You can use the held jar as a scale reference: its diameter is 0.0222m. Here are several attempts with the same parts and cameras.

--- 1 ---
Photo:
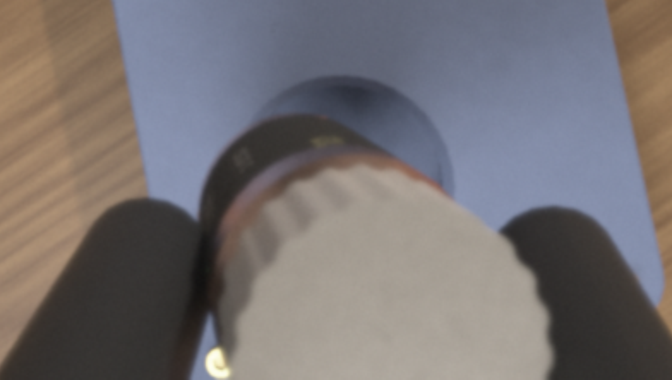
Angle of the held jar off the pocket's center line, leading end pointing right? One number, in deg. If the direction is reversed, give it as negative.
-11
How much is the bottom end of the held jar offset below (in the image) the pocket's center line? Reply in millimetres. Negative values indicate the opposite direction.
0
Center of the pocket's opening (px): [341, 188]
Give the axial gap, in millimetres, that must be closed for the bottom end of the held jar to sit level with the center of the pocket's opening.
Hard to tell when looking along the axis: probably 8 to 21 mm. A side view would help.

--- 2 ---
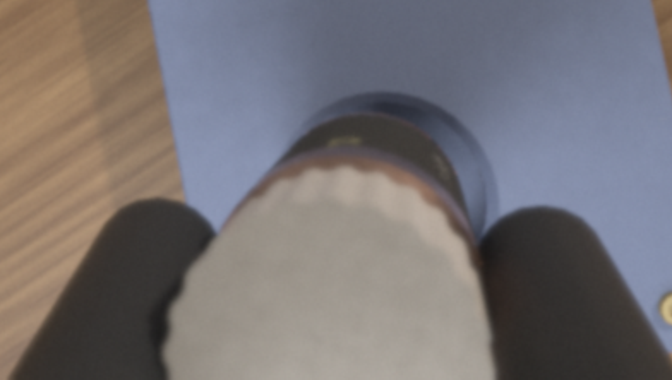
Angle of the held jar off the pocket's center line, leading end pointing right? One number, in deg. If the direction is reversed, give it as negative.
2
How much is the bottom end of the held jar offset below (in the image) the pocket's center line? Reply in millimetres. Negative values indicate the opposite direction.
-2
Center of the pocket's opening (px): [383, 207]
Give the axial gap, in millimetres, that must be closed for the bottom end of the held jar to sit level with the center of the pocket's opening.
Hard to tell when looking along the axis: probably 6 to 19 mm. A side view would help.

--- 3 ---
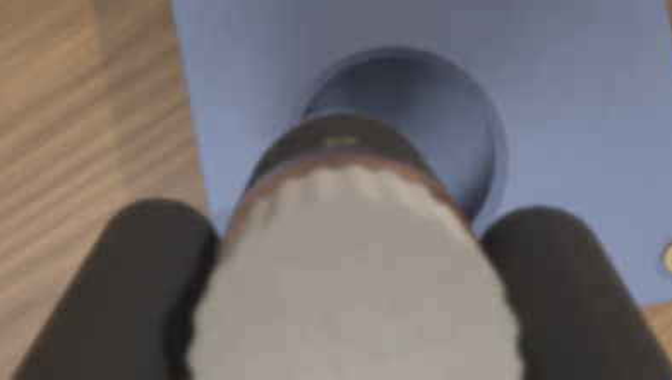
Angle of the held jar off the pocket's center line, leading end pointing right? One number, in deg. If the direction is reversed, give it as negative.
-1
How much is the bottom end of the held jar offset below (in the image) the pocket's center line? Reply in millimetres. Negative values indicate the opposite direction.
4
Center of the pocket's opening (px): [394, 160]
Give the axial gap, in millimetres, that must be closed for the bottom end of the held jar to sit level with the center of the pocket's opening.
Hard to tell when looking along the axis: probably 7 to 20 mm. A side view would help.
